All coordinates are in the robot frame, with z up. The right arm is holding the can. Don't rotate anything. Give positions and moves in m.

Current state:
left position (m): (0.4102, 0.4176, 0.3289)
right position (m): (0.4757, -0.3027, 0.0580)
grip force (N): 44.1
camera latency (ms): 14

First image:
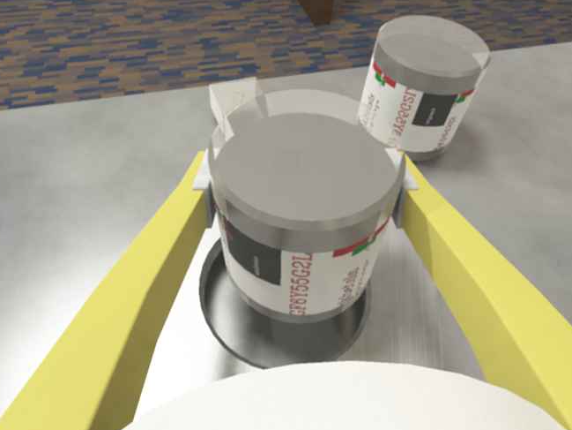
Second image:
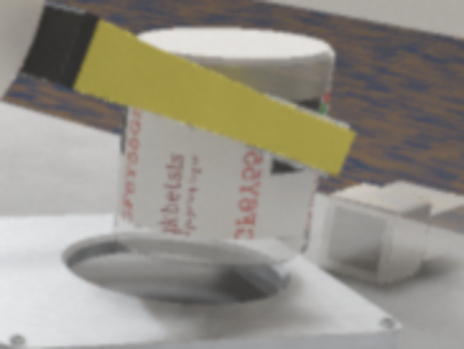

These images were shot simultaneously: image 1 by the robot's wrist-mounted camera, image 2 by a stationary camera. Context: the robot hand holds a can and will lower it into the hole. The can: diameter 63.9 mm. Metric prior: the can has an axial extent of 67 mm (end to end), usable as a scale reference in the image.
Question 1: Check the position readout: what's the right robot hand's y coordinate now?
-0.3027
